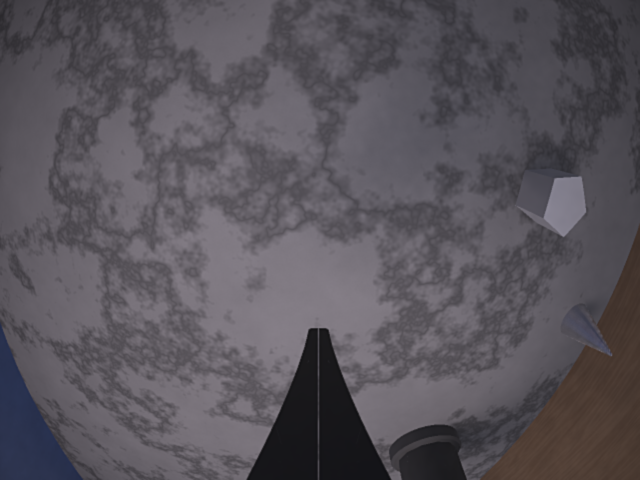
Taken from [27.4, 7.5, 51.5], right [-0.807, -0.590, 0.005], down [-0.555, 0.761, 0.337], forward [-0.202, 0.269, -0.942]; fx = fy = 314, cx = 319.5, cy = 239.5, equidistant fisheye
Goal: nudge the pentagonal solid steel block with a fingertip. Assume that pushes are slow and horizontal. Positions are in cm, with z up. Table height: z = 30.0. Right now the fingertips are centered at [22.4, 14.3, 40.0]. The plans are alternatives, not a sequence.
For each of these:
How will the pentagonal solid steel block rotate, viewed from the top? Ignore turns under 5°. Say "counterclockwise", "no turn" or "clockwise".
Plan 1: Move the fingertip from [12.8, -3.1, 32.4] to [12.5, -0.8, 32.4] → counterclockwise
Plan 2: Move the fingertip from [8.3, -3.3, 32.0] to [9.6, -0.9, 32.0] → clockwise
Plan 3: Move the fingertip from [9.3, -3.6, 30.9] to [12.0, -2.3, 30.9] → counterclockwise
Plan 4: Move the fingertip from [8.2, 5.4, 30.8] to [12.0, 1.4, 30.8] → clockwise
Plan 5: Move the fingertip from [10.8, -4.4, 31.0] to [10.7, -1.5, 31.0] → counterclockwise
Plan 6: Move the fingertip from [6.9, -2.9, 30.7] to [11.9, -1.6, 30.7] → counterclockwise
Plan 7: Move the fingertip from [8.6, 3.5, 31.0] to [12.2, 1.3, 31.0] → clockwise
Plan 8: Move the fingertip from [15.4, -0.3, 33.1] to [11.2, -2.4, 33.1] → clockwise
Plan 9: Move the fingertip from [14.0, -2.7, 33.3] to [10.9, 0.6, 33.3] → counterclockwise
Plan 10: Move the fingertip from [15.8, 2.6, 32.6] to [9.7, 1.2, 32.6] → counterclockwise
